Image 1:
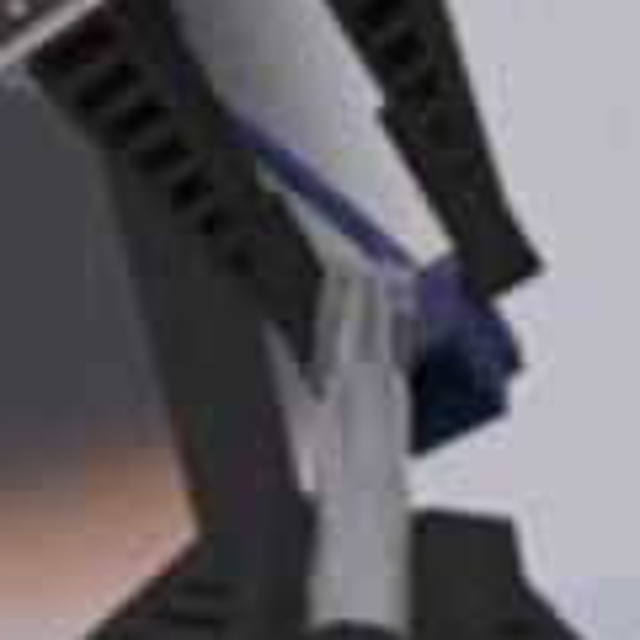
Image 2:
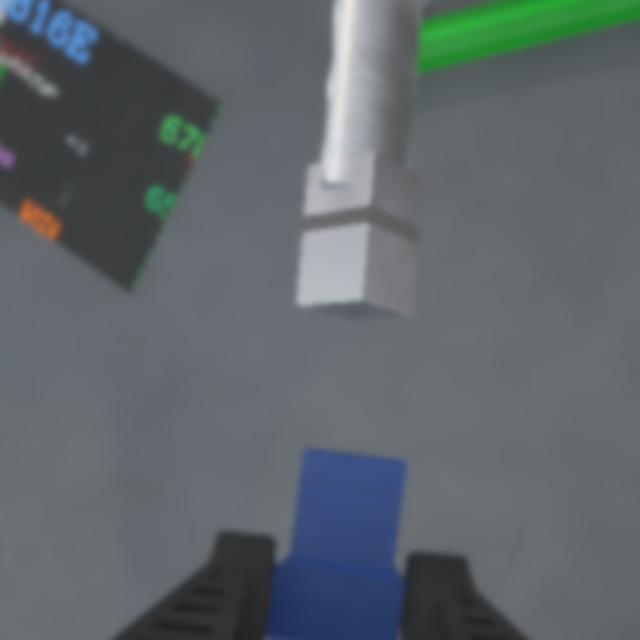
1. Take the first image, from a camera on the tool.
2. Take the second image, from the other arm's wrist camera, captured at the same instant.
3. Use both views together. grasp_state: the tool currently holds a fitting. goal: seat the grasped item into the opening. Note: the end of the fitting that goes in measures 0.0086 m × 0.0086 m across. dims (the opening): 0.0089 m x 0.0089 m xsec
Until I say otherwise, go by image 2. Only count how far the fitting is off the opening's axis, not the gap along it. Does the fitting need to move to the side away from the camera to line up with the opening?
Yes
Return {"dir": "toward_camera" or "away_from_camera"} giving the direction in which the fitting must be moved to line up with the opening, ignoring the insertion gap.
{"dir": "away_from_camera"}
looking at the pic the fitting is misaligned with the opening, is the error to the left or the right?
to the left
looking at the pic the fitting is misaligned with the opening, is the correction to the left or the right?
to the right
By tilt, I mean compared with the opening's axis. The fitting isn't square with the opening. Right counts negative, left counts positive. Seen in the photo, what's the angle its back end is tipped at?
3°
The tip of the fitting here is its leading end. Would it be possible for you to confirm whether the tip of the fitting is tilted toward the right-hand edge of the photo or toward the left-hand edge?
It is tilted toward the right-hand edge.
